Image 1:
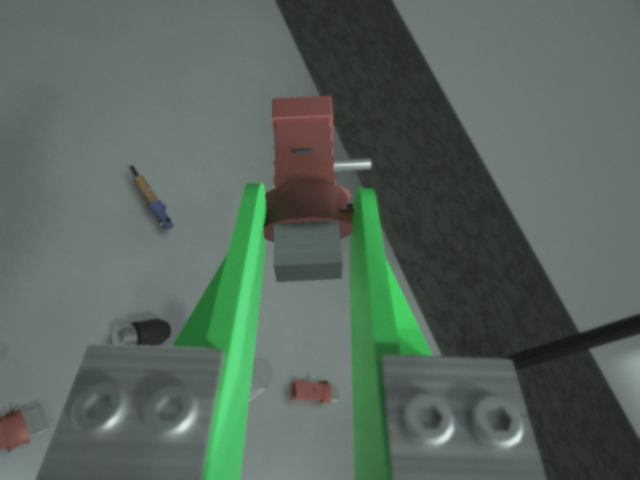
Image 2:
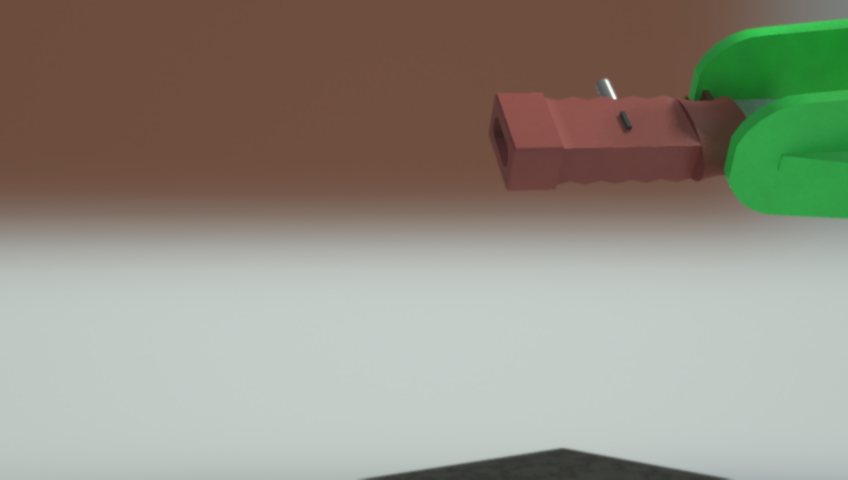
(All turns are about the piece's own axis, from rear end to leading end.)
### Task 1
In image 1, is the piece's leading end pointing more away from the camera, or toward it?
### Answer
Away
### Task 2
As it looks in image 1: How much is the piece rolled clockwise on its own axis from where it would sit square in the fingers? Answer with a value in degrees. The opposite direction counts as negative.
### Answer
-4
